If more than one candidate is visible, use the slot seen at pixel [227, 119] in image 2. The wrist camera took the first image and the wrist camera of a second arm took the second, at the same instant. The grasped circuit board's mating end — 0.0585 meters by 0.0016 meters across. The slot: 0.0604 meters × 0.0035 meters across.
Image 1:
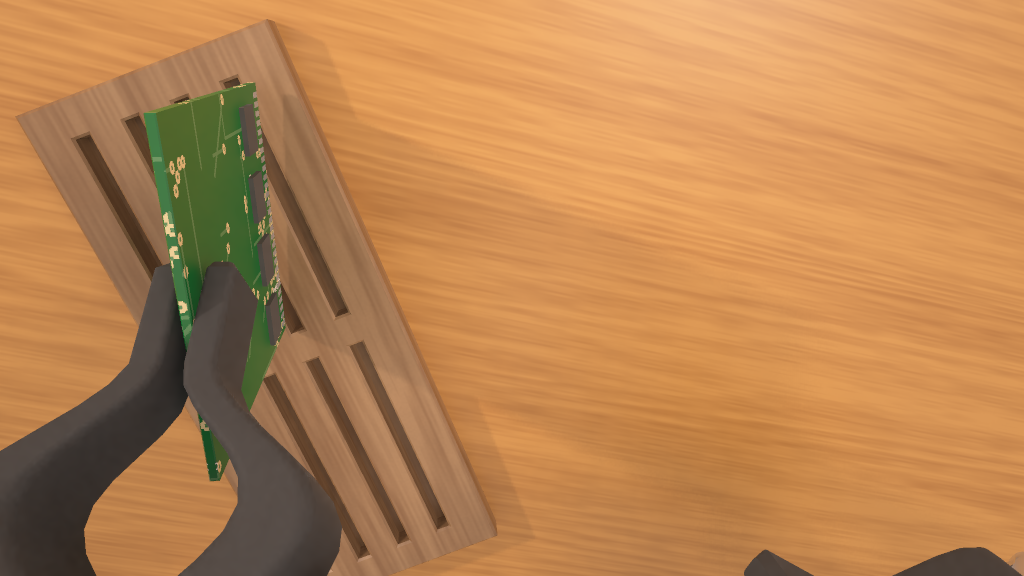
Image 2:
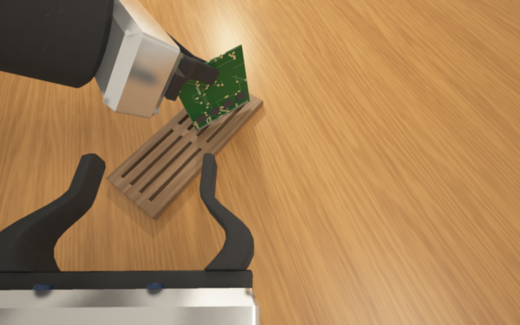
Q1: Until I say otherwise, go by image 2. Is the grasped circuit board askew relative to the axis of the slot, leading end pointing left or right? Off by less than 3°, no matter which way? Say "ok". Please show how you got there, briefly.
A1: Leading end at (224, 115)
50 mm back along its center line: (211, 77)
If it were straight, that would be at (213, 74)
The difference has a component of 1.9 px left
At about 1.3 px/mm, that's 1.9 / 1.3 = 1.5 mm
Its tail end leans asin(1.5 / 50) = 2° that way, so its leading end points right
Answer: ok
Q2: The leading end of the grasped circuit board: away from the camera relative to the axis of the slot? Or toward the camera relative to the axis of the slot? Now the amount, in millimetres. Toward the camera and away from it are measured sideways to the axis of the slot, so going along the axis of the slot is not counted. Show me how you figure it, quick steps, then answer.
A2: Image 2: leading end at (224, 115), slot at (227, 119)
Image 1: leading end at (268, 212), slot at (288, 204)
Let g be the gap along the axis, d the offset away from image 2's camera, and s the offset to the right in image 2
s ≈ -2.6 mm
In image 2 it looks 4.5 mm out along the axis: 0.64 g + 0.77 d + 0.01 s = 4.5
In image 1 it looks -1.7 mm across the axis (down is positive): -0.85 d - 0.53 s = -1.7
Solving: g = 2.7 mm, d = 3.6 mm
Answer: away, 3.6 mm
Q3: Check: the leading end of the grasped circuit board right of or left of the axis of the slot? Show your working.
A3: Leading end at (224, 115), slot at (227, 119)
Gap along the axis ≈ 2.7 mm
Pushed straight in, it lands at (224, 117)
Its miss has a component of 2.7 px left
Scale that way ≈ 1.05 px/mm
Offset = 2.7 / 1.05 = 2.6 mm
Answer: left
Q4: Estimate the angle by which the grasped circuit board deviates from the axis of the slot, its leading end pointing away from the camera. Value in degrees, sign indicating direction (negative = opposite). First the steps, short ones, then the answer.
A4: If it were straight, the grasped circuit board would be seen about 41° from end-on
It's seen about 38° from end-on
Its tail end leans 41 - 38 = 3° toward the camera, so its leading end points away from the camera
Answer: +3
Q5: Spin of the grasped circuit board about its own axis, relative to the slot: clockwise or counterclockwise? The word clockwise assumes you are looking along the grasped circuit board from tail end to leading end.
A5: clockwise
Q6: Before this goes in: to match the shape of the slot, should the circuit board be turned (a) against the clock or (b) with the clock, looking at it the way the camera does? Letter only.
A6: a
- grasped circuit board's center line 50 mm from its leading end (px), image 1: (210, 283)
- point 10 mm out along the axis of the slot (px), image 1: (279, 212)
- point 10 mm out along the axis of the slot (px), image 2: (226, 113)
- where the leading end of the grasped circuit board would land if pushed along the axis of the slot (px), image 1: (270, 210)
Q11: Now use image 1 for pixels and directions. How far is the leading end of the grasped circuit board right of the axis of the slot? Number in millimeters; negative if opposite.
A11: -4.3
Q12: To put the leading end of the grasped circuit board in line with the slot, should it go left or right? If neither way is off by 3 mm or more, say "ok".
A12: right
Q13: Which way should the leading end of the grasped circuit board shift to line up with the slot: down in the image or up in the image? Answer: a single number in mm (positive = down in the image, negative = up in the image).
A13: -1.2
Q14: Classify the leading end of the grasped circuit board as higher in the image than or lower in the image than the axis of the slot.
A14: lower
